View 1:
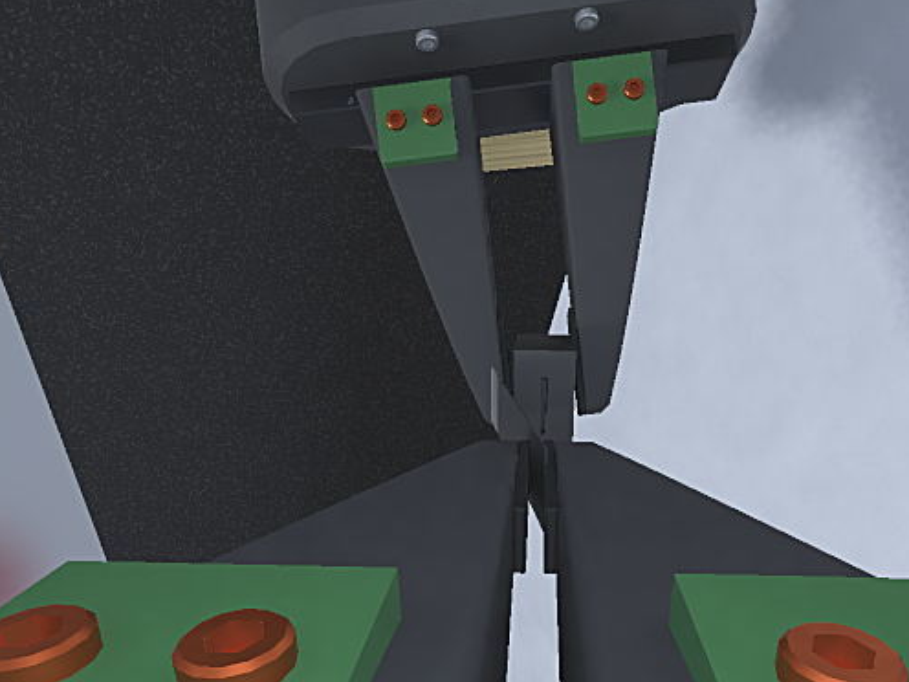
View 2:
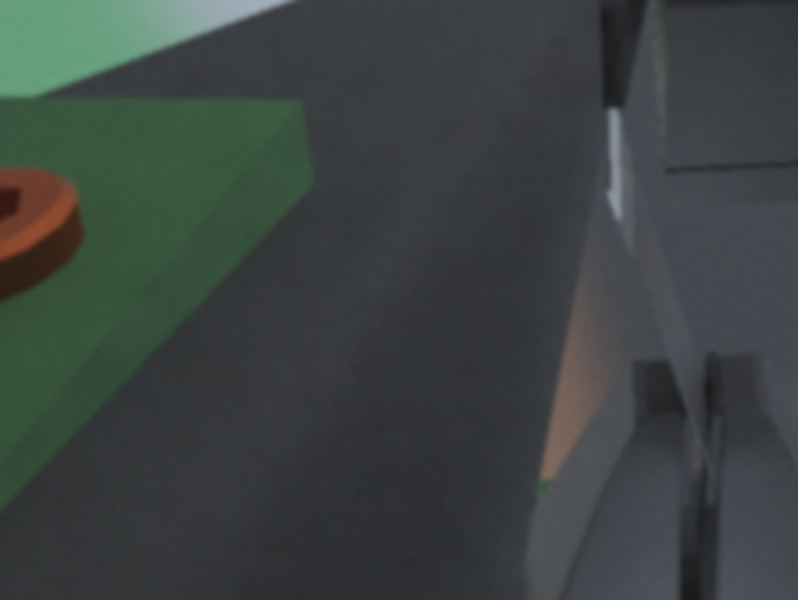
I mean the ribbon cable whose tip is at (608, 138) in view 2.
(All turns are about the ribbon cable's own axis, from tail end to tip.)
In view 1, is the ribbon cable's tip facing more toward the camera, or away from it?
away
